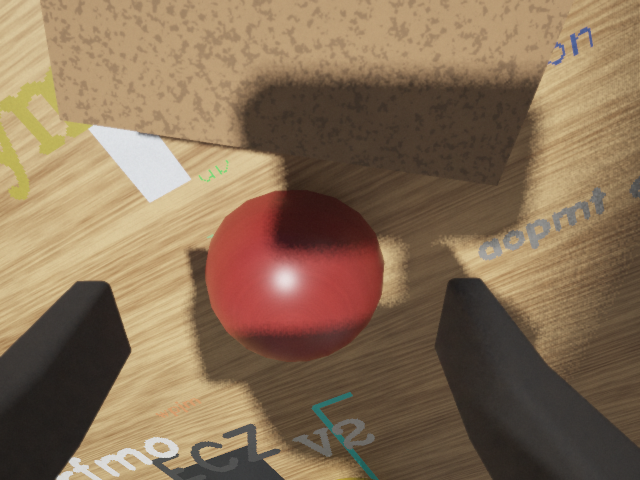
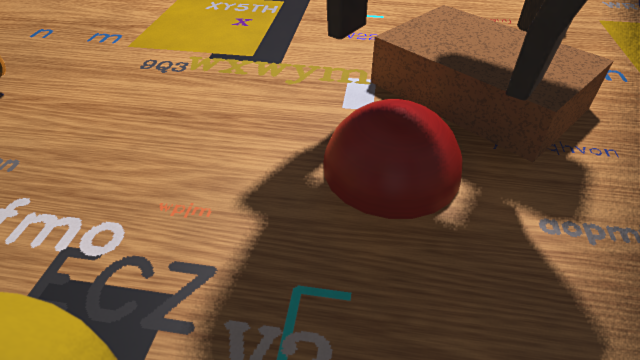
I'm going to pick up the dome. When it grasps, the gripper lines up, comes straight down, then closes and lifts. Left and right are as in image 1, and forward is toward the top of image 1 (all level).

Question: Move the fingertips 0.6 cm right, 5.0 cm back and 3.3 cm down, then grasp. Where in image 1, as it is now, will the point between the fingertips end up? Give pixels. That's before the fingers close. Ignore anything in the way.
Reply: (311, 360)

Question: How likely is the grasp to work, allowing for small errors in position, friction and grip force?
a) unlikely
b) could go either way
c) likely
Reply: a
